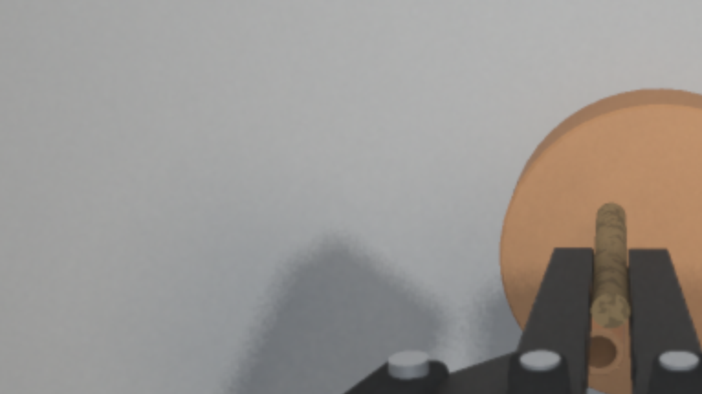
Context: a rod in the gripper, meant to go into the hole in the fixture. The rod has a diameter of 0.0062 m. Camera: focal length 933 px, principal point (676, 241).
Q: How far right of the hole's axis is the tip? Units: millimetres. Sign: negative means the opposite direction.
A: 1.2
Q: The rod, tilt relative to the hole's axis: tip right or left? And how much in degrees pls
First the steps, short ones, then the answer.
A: Tip at (611, 216)
30 mm back along its center line: (610, 269)
If it were straight, that would be at (608, 271)
The difference has a component of 1.9 px right
At about 5.62 px/mm, that's 1.9 / 5.62 = 0.3 mm
Its back end leans asin(0.3 / 30) = 1° that way, so its tip points left
Final answer: 1° left
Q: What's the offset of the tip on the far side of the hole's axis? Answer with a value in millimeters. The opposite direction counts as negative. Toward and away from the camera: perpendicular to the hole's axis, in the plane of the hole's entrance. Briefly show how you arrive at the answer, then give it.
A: Tip at (611, 216), hole at (598, 353)
Gap along the axis ≈ 4.5 mm
Pushed straight in, it lands at (611, 210)
Its miss has a component of 143.5 px towards the camera
Scale that way ≈ 4.2 px/mm
Offset = 143.5 / 4.2 = 34.2 mm
Final answer: -34.2
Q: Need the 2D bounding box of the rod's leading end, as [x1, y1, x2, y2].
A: [596, 202, 625, 230]
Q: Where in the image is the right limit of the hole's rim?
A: (616, 353)
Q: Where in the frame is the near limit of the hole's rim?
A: (599, 337)
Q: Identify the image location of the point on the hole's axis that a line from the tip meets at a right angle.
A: (598, 362)
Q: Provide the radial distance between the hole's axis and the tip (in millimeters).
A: 34.1
